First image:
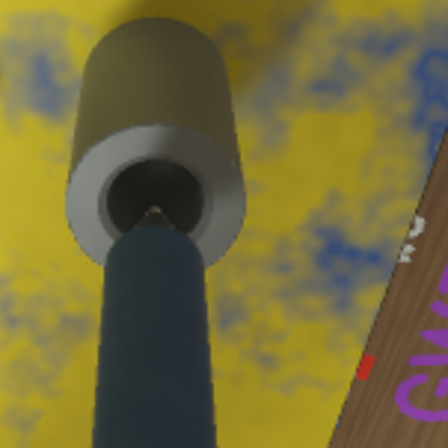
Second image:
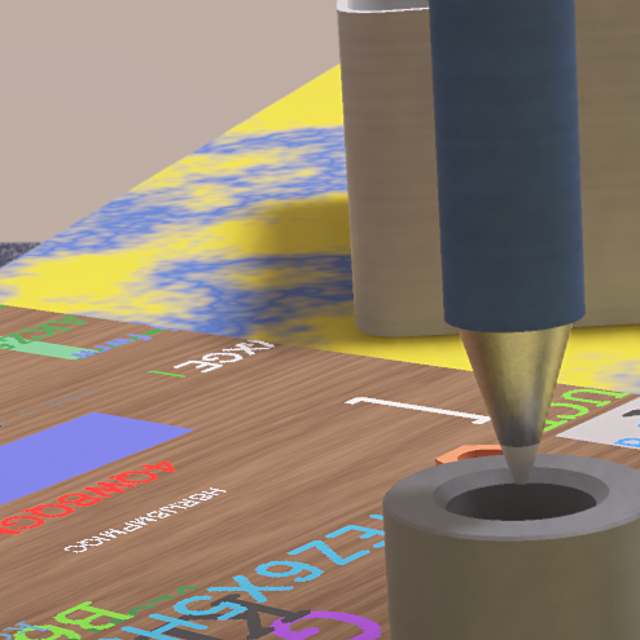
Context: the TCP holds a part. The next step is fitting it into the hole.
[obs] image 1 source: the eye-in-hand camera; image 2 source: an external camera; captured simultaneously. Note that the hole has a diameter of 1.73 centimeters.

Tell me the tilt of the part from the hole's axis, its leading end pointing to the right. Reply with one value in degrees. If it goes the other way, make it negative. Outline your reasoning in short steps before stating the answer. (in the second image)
Leading end at (521, 482)
50 mm back along its center line: (503, 54)
If it were straight, that would be at (503, 54)
The difference has a component of 0.0 px to the right
At about 9.17 px/mm, that's 0.0 / 9.17 = 0.0 mm
Its back end leans asin(0.0 / 50) = 0° that way
Answer: 0
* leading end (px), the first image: (154, 210)
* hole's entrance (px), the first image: (155, 206)
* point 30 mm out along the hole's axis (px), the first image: (155, 297)
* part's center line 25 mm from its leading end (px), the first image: (154, 285)
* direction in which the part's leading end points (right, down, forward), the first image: [0.00, -0.50, 0.86]
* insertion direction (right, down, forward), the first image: [0.00, -0.50, 0.86]
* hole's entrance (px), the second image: (520, 493)
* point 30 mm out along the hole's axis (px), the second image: (509, 241)
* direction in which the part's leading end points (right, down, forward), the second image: [0.09, 0.96, 0.26]
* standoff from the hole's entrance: 1.3 mm
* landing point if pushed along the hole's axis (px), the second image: (521, 493)
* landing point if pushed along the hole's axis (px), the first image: (154, 206)
